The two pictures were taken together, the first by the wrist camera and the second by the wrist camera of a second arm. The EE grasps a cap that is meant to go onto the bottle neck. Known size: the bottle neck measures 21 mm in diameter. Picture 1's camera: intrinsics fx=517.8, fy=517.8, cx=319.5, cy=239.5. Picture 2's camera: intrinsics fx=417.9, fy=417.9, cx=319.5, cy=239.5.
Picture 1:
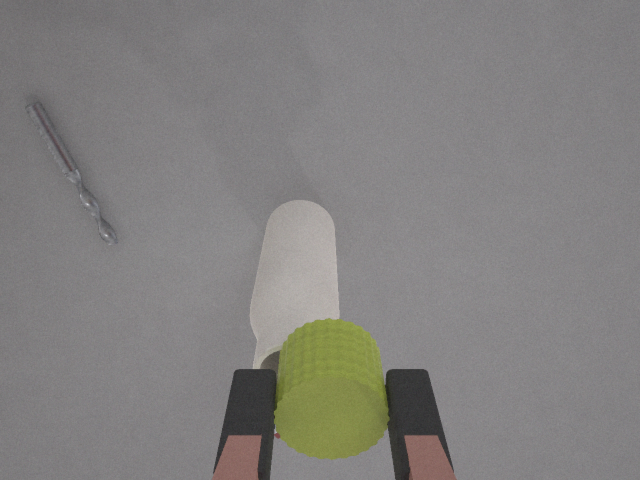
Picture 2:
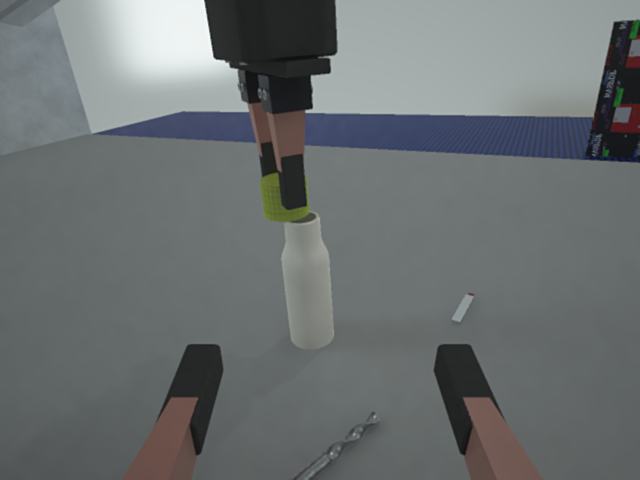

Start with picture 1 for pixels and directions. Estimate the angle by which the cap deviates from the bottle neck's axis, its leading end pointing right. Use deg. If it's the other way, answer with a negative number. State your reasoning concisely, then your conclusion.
Leading end at (329, 358)
20 mm back along its center line: (331, 416)
If it were straight, that would be at (331, 416)
The difference has a component of 0.0 px left
At about 4.23 px/mm, that's 0.0 / 4.23 = 0.0 mm
Its rear end leans asin(0.0 / 20) = 0° that way
So: 0
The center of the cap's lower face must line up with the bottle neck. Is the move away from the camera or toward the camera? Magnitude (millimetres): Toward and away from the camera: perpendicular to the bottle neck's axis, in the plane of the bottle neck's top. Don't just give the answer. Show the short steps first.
Picture 1: leading end at (329, 358), bottle neck at (290, 373)
Picture 2: leading end at (286, 212), bottle neck at (301, 217)
Let g be the gap along the axis, d the offset away from picture 1's camera, and s the offset to the right in picture 1
s ≈ 10.7 mm
In picture 1 it looks -4.4 mm out along the axis: 0.68 g + 0.73 d - 0.04 s = -4.4
In picture 2 it looks -8.5 mm across the axis (right is positive): 0.96 d - 0.29 s = -8.5
Solving: g = 0.2 mm, d = -5.6 mm
So: 5.6 mm away
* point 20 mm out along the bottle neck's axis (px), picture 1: (286, 431)
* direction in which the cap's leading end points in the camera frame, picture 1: [0.00, -0.47, 0.88]
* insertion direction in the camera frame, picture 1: [0.00, -0.47, 0.88]
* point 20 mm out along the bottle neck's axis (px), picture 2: (298, 184)
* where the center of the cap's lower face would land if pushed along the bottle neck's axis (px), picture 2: (286, 213)
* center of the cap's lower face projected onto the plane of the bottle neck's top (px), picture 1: (329, 358)
